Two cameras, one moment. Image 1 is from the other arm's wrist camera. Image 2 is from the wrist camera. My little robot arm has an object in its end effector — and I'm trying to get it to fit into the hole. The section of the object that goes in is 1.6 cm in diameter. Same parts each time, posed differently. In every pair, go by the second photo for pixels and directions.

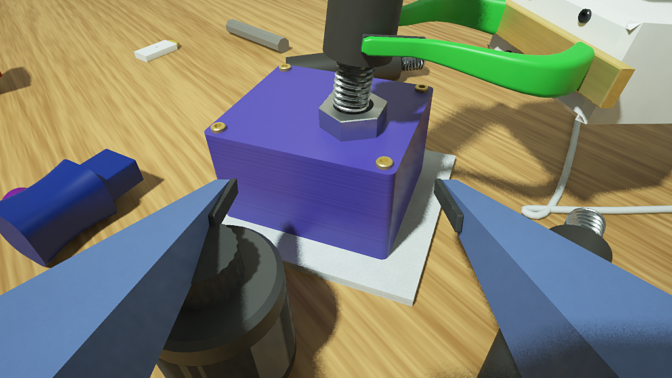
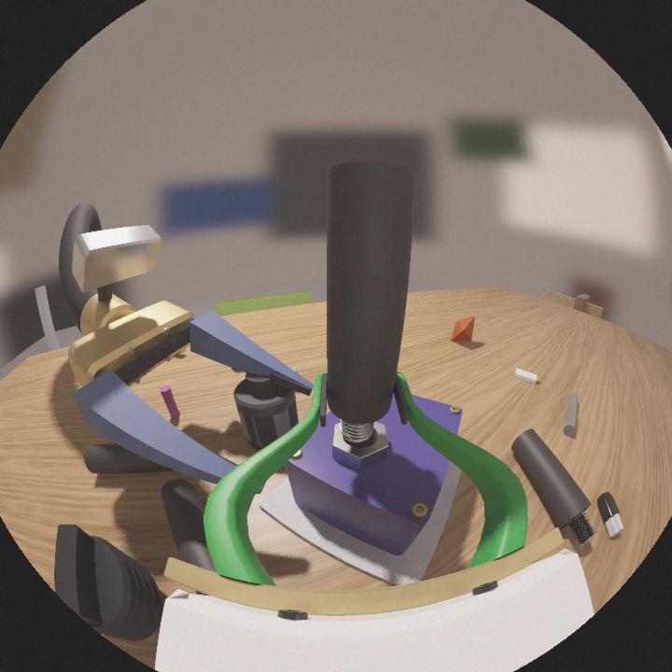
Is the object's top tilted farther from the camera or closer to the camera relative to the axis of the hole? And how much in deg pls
Closer, 8°

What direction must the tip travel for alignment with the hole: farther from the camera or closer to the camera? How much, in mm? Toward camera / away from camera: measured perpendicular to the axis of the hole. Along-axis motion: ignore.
Closer, 1.6 mm

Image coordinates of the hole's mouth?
(360, 434)

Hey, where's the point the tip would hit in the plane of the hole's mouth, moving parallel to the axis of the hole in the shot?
(356, 432)

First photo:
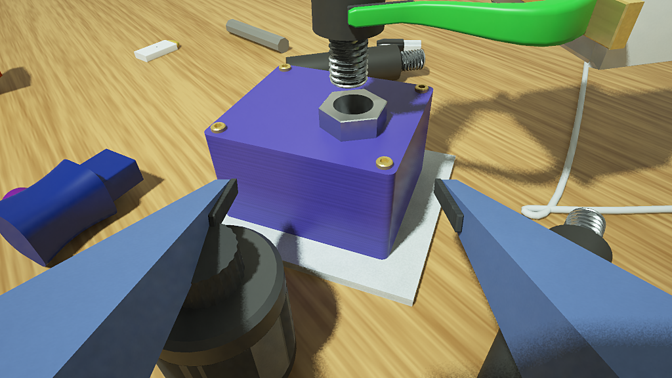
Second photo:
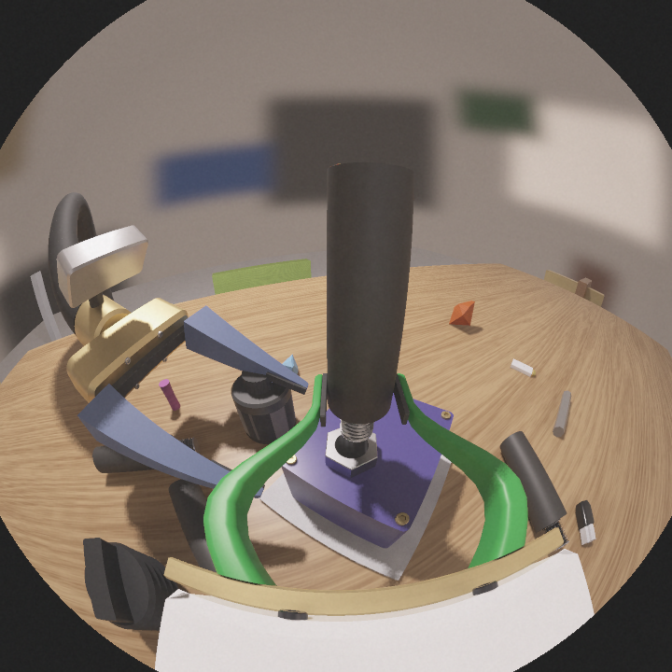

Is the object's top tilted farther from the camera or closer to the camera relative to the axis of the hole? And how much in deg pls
0°

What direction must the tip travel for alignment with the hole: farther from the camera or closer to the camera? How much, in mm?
Closer, 1.8 mm

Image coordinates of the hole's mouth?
(351, 444)

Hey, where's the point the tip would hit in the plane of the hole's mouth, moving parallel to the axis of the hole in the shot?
(355, 442)

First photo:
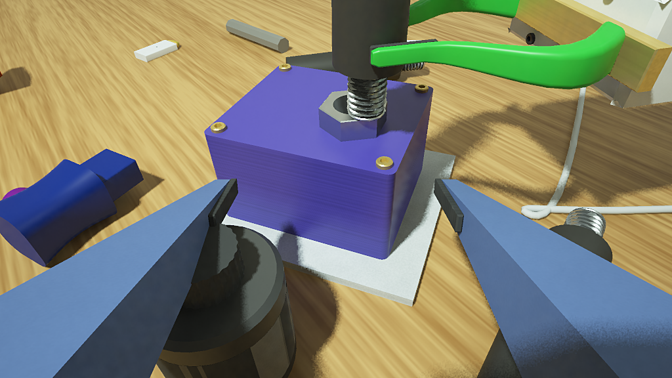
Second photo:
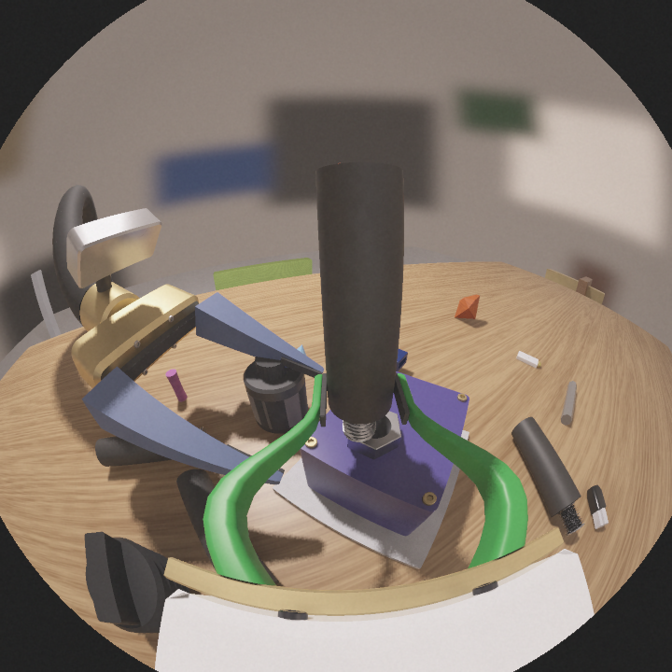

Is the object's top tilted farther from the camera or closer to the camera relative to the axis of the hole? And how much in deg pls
Closer, 1°

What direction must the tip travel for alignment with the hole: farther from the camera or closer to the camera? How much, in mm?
Farther, 5.1 mm

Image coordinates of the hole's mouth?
(374, 424)

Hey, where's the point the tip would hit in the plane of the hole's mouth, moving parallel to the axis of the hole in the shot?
(359, 430)

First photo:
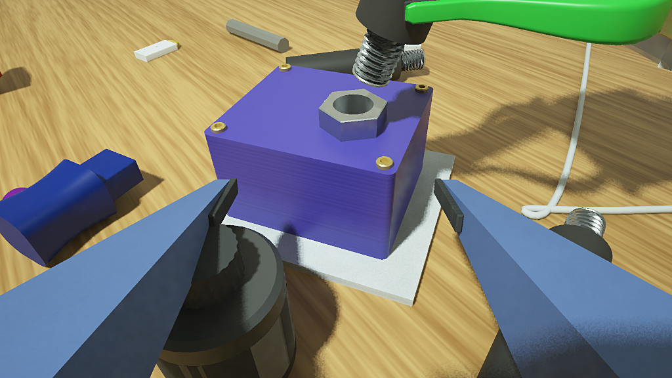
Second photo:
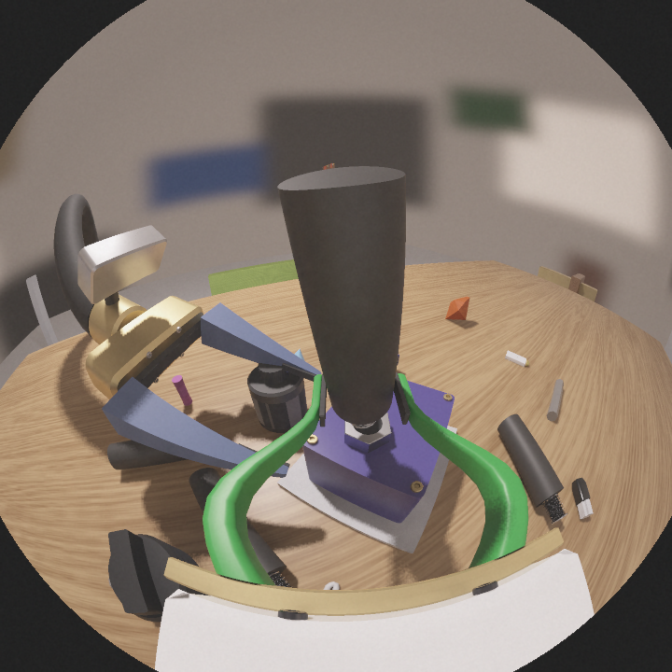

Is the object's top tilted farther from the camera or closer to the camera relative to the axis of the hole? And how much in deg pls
Closer, 18°

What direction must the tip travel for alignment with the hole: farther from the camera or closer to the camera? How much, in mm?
Farther, 6.6 mm

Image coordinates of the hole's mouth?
(367, 422)

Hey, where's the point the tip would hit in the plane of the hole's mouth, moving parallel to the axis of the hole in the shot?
(360, 431)

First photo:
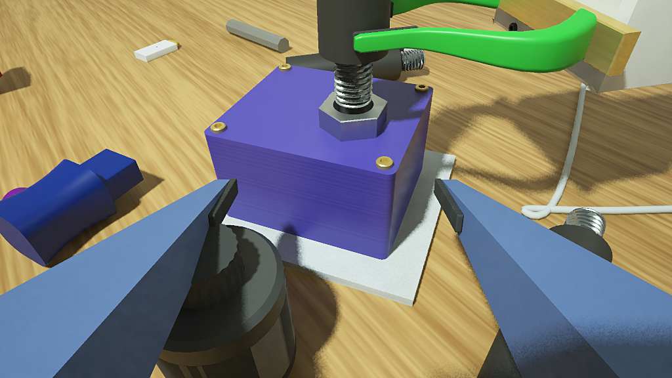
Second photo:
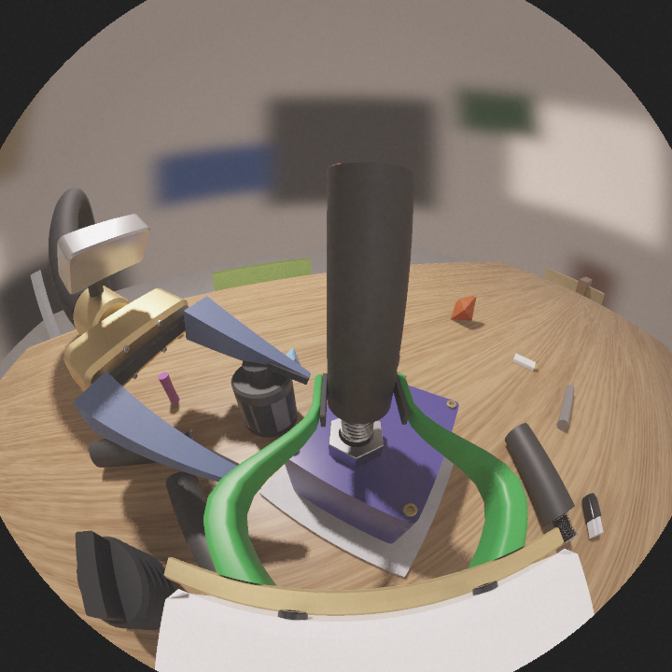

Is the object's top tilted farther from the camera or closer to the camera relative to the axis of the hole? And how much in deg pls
0°

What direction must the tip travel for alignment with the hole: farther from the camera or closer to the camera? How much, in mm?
0.0 mm

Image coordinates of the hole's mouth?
(356, 432)

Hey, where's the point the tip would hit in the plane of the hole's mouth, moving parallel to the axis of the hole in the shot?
(356, 432)
